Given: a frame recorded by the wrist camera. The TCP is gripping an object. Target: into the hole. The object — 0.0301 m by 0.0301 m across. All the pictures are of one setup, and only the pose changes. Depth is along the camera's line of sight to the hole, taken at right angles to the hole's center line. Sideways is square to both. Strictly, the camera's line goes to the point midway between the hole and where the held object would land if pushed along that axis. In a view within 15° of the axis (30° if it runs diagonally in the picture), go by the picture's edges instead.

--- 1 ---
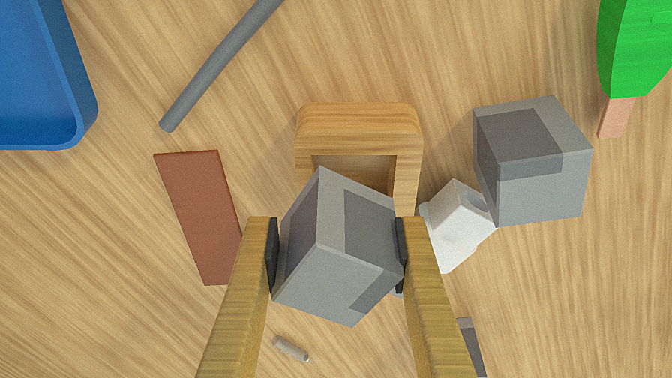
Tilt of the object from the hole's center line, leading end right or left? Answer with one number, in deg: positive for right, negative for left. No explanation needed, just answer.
0
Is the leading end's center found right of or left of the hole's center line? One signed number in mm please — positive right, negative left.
-7
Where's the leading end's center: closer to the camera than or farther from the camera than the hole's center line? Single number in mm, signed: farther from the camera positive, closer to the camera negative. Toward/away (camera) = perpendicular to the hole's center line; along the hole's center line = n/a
0
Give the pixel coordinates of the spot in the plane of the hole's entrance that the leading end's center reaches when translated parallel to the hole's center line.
(335, 188)
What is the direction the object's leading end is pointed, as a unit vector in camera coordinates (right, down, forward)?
[0.00, -0.63, 0.77]

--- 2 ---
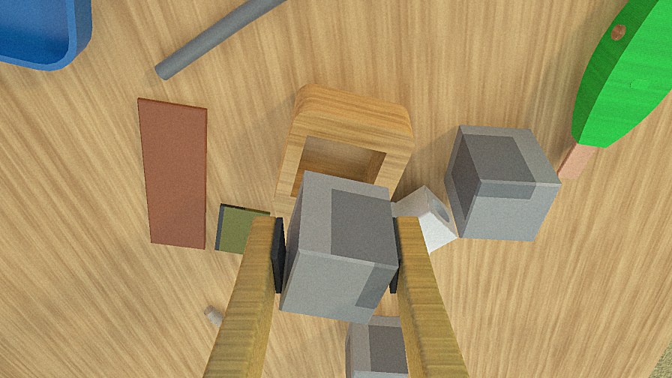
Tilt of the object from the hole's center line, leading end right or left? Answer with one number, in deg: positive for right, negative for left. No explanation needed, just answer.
0
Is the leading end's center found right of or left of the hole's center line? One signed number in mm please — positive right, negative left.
0
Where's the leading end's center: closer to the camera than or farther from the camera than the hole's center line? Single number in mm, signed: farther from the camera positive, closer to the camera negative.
0
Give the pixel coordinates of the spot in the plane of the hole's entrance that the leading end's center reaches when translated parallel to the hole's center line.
(335, 175)
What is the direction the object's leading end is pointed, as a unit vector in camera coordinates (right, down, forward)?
[0.00, -0.65, 0.76]

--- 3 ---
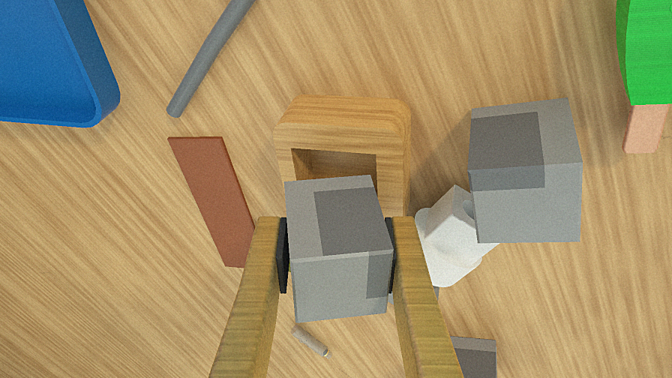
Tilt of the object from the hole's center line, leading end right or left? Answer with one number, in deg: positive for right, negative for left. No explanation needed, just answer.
-21
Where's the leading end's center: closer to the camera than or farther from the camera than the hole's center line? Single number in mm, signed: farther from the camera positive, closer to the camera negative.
4
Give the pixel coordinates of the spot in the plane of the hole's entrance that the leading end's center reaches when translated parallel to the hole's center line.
(333, 193)
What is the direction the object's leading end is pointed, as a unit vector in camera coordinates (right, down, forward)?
[-0.13, -0.63, 0.77]

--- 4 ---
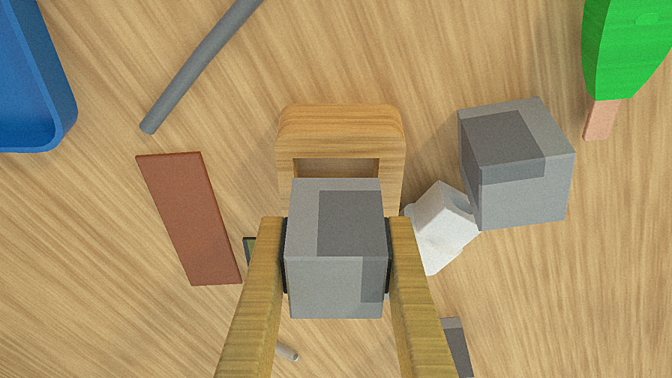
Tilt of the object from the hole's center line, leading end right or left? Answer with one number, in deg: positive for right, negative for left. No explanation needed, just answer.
0
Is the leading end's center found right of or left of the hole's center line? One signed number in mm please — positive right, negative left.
0
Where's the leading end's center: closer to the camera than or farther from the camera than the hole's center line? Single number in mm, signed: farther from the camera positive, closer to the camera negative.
0
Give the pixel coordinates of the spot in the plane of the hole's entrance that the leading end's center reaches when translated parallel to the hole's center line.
(336, 191)
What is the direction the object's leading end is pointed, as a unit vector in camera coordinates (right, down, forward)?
[0.00, -0.65, 0.76]

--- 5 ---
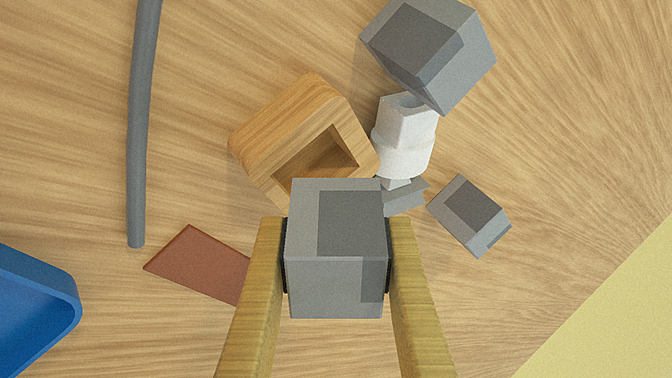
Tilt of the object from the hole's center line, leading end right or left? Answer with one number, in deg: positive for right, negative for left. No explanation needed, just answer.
26
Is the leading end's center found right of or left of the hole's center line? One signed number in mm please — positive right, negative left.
-4
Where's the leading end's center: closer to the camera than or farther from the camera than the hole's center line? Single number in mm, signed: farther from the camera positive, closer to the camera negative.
-5
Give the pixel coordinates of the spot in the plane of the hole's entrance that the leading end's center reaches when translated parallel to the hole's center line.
(304, 171)
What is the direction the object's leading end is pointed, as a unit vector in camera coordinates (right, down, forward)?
[0.00, -0.65, 0.76]

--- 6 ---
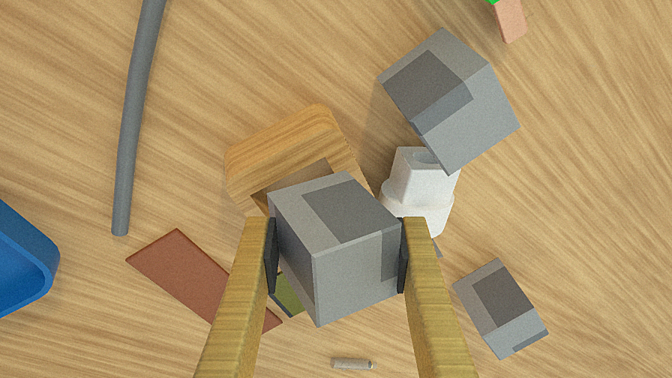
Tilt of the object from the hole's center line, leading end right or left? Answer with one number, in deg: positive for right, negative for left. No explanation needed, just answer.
-15
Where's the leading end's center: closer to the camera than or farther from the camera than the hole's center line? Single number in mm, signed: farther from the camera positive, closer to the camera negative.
-3
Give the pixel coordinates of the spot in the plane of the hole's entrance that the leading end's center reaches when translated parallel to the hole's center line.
(304, 198)
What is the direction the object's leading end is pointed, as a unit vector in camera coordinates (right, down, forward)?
[-0.46, -0.47, 0.75]

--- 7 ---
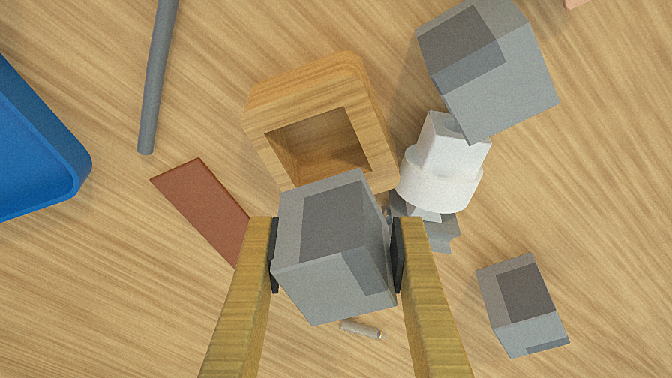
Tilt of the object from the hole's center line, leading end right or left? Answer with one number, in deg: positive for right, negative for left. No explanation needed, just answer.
0
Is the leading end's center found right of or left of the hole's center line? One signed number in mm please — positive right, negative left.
7
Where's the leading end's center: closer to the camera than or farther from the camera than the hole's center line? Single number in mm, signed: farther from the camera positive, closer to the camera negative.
12
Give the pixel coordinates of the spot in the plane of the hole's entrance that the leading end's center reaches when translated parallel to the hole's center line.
(336, 179)
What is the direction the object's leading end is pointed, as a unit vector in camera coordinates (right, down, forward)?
[0.00, -0.64, 0.77]

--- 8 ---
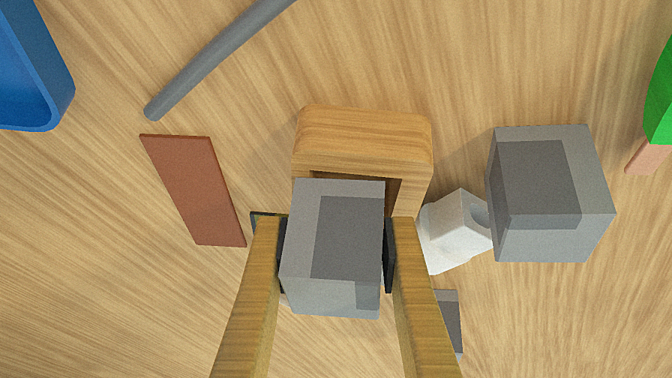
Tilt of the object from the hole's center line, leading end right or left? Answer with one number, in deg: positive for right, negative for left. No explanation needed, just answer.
1
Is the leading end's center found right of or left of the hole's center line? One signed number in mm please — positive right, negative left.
-3
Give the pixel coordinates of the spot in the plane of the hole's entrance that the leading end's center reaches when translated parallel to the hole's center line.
(342, 199)
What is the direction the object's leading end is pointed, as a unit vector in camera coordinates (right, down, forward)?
[0.10, -0.82, 0.56]
